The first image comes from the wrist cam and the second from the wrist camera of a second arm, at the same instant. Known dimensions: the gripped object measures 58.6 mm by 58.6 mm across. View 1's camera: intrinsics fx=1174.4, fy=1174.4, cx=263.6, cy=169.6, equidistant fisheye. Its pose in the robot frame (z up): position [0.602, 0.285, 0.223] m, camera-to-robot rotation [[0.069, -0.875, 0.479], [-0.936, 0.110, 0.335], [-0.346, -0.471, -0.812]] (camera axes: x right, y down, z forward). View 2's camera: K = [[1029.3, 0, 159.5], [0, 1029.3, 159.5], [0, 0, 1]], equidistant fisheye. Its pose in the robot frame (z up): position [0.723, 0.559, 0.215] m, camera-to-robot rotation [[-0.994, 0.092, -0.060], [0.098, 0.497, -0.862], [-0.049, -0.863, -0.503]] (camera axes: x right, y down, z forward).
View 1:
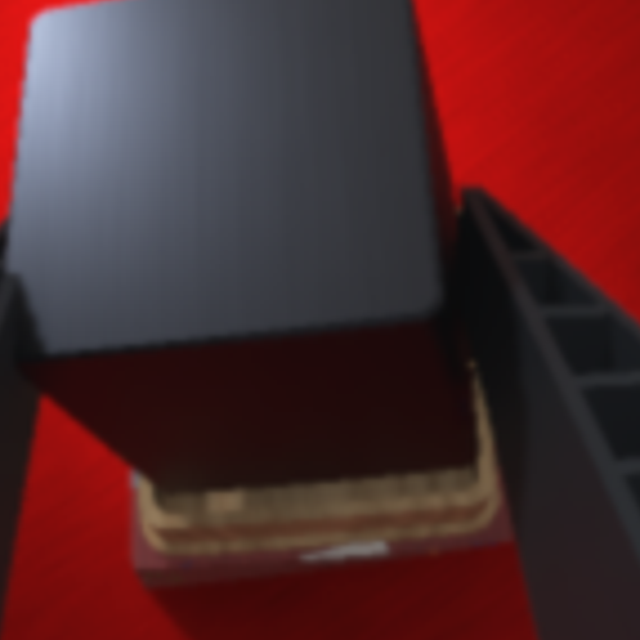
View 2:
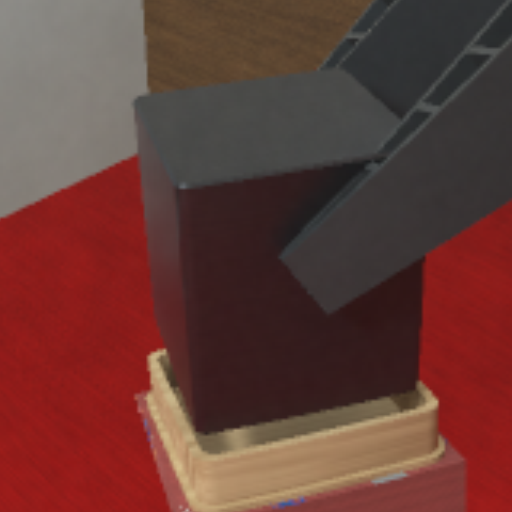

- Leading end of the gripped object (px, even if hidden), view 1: (309, 332)
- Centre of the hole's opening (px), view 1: (306, 352)
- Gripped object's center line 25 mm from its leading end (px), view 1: (279, 275)
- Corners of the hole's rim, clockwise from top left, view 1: (150, 227), (444, 202), (482, 490), (152, 515)
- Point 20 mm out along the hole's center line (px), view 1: (300, 310)
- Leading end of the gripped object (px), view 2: (279, 351)
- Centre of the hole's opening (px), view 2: (284, 379)
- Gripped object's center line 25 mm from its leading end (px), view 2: (276, 272)
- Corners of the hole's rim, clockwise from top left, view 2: (155, 354), (347, 317), (431, 404), (204, 456)
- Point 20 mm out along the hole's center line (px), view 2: (280, 313)
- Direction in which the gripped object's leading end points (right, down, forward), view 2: [0.08, 0.91, 0.40]
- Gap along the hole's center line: 8 mm
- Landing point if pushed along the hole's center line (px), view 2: (281, 378)
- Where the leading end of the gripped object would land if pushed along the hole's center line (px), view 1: (312, 349)
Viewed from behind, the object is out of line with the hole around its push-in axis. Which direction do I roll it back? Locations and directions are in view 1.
Counterclockwise
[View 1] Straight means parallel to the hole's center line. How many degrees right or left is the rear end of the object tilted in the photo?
8.5° left.
